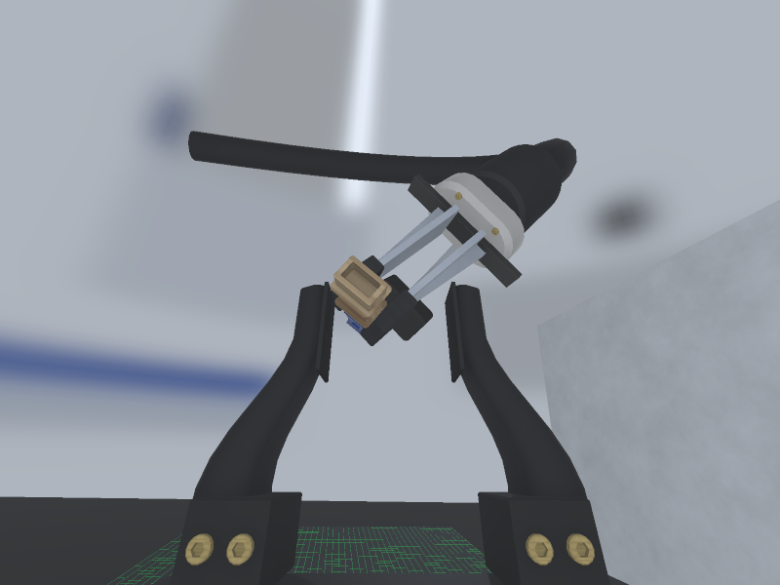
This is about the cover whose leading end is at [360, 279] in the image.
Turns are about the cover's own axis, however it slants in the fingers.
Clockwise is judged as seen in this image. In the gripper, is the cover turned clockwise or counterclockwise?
counterclockwise
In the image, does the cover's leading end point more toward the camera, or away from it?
toward
